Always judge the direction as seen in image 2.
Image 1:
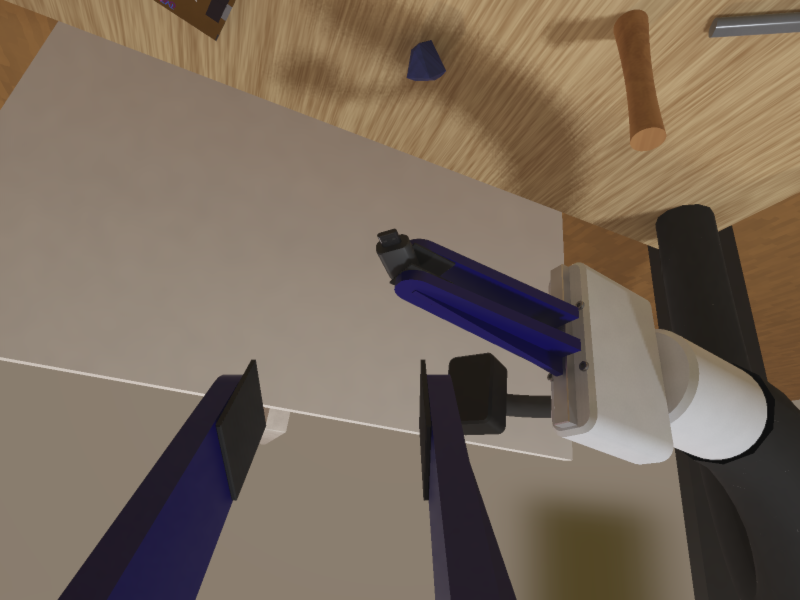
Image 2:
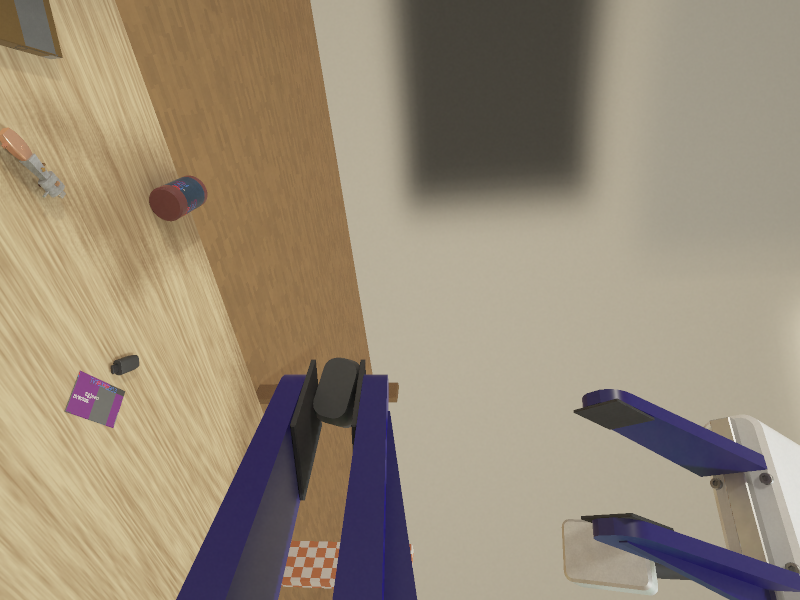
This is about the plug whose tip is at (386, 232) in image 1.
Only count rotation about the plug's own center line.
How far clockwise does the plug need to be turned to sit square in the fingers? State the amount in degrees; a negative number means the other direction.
-15

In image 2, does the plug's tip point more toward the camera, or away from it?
away

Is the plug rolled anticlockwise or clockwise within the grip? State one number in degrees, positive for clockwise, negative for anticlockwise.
+15

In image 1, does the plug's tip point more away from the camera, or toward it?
toward
